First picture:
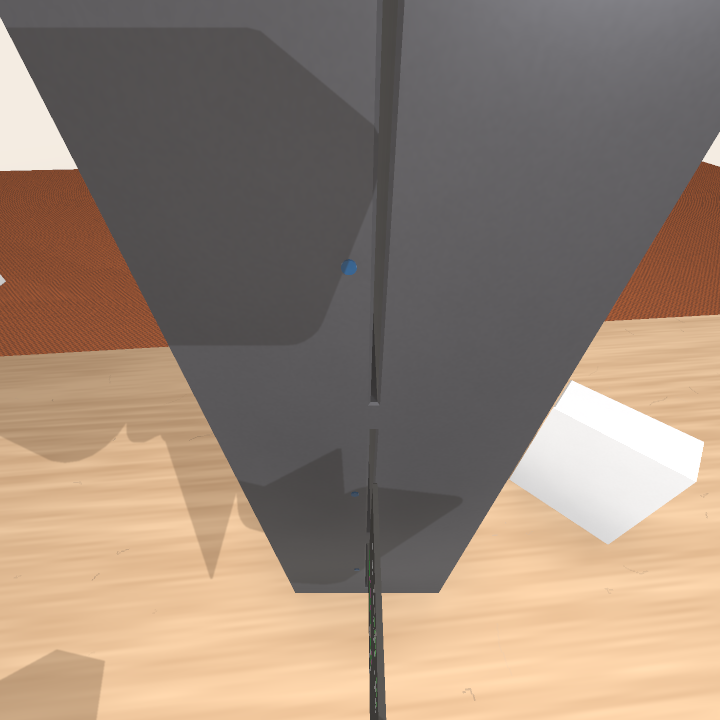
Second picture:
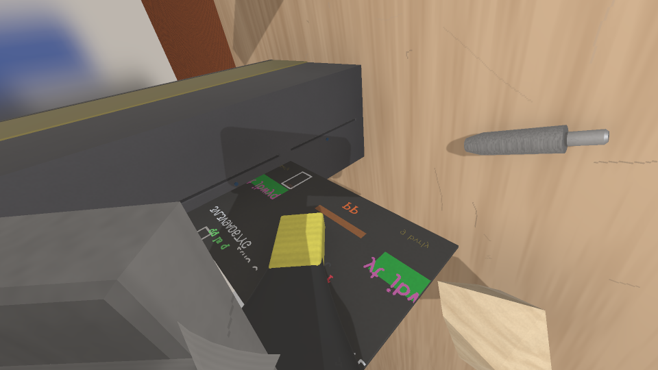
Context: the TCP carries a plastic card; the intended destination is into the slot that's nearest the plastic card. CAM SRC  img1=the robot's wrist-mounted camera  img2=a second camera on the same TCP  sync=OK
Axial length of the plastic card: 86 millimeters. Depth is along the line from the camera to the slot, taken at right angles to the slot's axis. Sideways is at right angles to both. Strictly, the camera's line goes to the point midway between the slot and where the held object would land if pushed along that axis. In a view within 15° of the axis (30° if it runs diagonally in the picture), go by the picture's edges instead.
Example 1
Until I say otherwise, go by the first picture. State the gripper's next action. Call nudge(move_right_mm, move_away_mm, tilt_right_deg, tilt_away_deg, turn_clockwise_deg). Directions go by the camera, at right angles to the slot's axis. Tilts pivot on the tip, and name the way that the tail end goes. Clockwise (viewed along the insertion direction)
nudge(-0.1, 0.0, 0, 0, 0)
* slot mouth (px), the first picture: (370, 493)
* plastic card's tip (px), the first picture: (371, 539)
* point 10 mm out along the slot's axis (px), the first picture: (371, 535)
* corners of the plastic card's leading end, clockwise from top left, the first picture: (372, 486), (377, 486), (371, 572), (368, 572)
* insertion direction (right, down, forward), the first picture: [0.00, -0.69, 0.73]
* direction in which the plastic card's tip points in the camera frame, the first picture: [0.00, -0.69, 0.73]
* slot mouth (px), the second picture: (233, 177)
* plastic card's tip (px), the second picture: (243, 185)
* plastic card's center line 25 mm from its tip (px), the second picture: (272, 207)
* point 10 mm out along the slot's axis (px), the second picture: (242, 184)
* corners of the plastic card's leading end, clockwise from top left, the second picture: (186, 212), (288, 161), (288, 163), (187, 214)
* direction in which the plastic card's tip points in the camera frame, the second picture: [-0.68, -0.35, 0.65]
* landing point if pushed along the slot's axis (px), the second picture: (233, 177)
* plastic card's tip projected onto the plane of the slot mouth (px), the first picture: (370, 493)
